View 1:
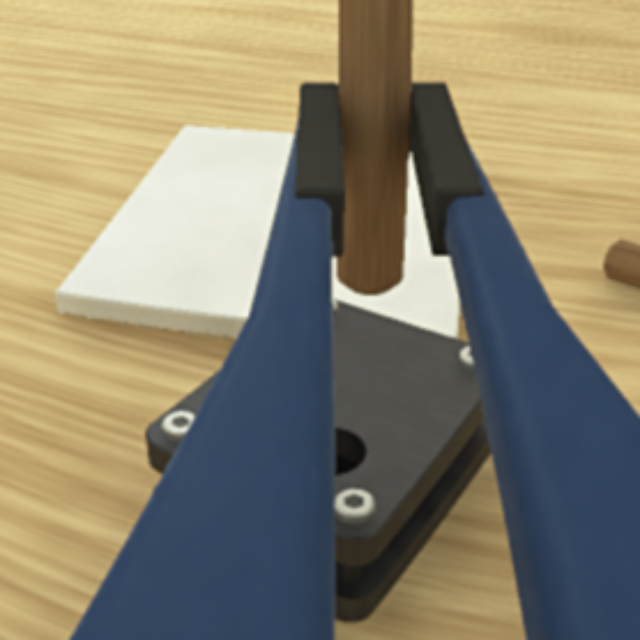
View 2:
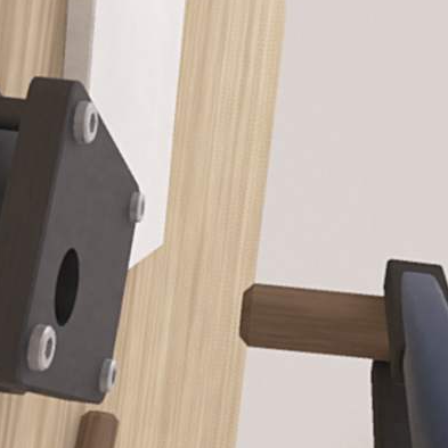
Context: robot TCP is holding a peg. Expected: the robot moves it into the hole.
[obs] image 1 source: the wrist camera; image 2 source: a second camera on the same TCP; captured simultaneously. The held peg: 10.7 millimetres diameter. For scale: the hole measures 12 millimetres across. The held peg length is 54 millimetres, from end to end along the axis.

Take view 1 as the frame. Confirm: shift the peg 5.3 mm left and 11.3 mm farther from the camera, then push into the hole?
Not yet. That move goes the wrong way. Tilt the peg's rear end 2° closer to the camera, pivoting on its leading end. Shift the peg 5.3 mm left and 11.3 mm closer to the camera. Then slide it straight in.
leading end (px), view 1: (369, 284)
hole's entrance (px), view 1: (329, 450)
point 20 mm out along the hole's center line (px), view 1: (332, 354)
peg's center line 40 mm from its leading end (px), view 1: (375, 38)
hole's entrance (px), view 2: (67, 287)
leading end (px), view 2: (241, 313)
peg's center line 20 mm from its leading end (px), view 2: (361, 325)
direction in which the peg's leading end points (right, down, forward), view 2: [-0.99, -0.10, -0.01]
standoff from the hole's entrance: 25.7 mm
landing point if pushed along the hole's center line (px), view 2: (87, 295)
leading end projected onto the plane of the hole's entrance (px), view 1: (363, 407)
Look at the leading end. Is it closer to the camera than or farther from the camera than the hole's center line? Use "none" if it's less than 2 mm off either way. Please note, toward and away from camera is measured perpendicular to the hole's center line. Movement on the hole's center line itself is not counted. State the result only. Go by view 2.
farther
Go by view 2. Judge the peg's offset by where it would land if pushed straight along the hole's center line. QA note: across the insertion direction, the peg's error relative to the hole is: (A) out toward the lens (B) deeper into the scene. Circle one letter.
B
